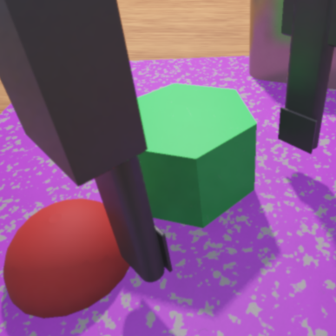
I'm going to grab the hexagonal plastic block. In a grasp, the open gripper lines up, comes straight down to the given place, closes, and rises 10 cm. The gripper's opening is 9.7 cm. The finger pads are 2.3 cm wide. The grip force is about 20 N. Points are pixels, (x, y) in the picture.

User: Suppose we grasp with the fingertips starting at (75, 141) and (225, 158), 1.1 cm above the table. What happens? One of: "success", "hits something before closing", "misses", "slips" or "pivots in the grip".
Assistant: hits something before closing
